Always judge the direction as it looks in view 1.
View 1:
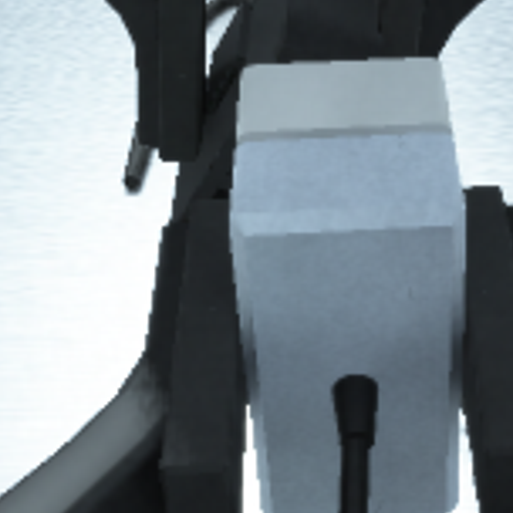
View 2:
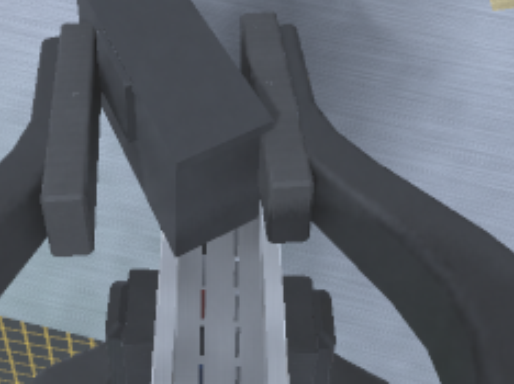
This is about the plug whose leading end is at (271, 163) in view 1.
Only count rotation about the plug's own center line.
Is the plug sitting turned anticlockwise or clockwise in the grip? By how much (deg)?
23.4° clockwise
